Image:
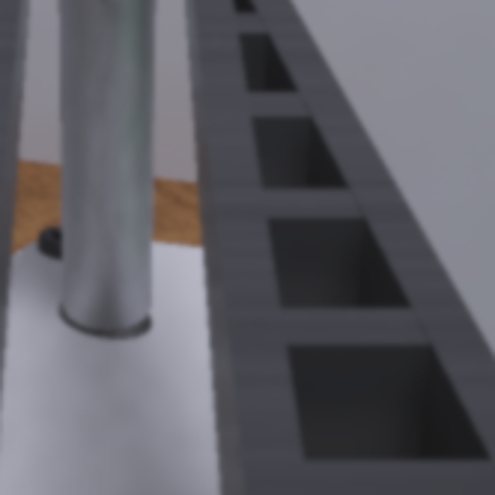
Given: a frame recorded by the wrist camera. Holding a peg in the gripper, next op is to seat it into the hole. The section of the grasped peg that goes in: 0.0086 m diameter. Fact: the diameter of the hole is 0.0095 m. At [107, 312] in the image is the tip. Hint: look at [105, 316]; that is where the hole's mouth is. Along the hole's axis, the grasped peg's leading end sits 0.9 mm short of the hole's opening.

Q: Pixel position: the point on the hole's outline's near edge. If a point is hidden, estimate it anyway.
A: [101, 338]

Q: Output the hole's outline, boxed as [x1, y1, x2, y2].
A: [58, 293, 152, 339]

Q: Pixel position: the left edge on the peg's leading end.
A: [76, 310]

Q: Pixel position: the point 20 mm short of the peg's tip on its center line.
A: [107, 138]

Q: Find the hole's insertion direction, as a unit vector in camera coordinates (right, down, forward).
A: [-0.14, 0.96, 0.25]

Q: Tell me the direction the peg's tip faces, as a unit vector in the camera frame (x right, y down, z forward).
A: [0.00, 0.90, 0.44]

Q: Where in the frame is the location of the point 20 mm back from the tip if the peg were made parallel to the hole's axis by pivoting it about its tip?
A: [137, 121]

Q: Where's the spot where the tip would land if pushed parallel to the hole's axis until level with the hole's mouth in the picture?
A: [106, 321]

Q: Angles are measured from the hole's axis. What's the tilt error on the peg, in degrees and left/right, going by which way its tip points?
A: 7° right

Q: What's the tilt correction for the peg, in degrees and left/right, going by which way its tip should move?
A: 7° left

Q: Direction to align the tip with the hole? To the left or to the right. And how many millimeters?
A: 0 mm

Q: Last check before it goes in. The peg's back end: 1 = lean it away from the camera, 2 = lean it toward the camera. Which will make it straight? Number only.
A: 1

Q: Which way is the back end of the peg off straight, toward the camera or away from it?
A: Toward the camera, by 12°.
